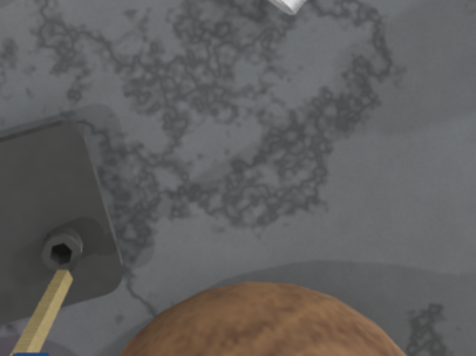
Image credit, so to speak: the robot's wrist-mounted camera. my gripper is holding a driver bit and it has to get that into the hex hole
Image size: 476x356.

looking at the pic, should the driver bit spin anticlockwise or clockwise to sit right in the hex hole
anticlockwise
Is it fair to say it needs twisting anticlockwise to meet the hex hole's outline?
Yes
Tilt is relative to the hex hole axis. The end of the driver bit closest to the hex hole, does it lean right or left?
It leans right.
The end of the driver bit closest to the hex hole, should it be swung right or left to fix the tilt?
It should be swung left.
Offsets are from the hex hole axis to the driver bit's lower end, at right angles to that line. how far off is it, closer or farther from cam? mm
farther, 3.9 mm
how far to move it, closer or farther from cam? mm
closer, 3.9 mm
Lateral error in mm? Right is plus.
1.4 mm
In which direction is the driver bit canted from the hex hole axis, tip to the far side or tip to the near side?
Far side
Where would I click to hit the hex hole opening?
(61, 254)
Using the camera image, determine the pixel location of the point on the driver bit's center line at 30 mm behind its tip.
(34, 334)
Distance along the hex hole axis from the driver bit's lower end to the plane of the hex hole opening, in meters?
0.0029 m
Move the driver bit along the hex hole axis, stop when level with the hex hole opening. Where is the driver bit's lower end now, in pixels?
(63, 273)
